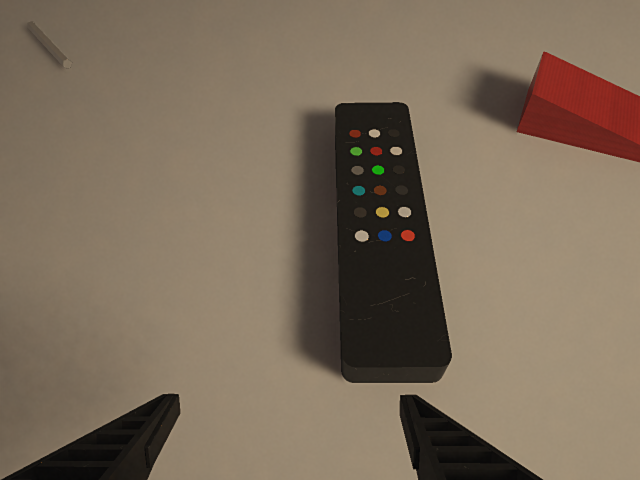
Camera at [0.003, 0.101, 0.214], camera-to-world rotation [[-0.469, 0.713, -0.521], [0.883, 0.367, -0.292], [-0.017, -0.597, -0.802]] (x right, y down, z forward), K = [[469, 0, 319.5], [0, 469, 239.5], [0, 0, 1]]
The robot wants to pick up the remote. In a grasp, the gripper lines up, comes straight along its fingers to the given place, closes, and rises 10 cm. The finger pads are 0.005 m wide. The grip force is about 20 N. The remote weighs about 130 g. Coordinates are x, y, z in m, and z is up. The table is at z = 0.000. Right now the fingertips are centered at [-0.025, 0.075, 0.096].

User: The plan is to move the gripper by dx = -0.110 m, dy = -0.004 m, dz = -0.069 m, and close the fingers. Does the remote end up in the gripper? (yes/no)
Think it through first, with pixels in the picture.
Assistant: Open fingertips: [347, 244] and [459, 244]
Their height above the table: 0.027 m
Way in: clear.
Between the pads: nothing. They close 0.007 m to the side of it.
Answer: no

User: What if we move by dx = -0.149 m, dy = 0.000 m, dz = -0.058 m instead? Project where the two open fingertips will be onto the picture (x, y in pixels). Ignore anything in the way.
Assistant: [389, 180] and [496, 179]

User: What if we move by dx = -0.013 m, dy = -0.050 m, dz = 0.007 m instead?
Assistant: [63, 271] and [255, 271]

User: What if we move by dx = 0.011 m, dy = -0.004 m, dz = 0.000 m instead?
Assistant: [137, 434] and [365, 435]

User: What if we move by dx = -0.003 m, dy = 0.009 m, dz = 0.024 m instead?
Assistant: [194, 371] and [459, 372]

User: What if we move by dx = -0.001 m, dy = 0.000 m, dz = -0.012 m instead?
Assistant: [193, 413] and [395, 414]
